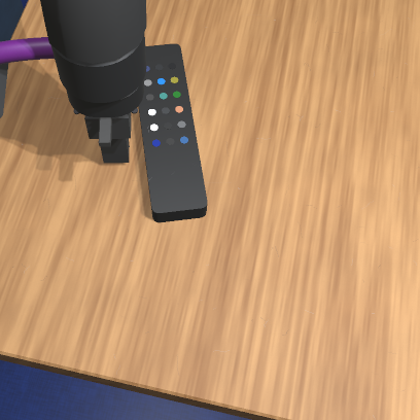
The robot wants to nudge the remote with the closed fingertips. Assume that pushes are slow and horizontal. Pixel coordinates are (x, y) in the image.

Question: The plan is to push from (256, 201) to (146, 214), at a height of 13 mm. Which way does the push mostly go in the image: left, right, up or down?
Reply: left

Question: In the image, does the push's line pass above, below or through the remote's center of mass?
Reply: Below it

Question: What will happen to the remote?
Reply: It slides, and turns clockwise by about 30° (seen from above).
